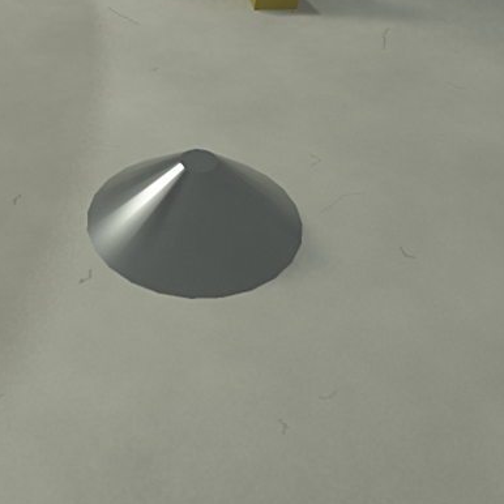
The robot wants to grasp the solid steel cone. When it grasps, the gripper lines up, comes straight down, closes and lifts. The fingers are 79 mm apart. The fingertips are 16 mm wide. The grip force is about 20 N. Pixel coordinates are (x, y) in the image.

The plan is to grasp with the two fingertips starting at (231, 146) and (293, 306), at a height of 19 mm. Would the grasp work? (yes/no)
no
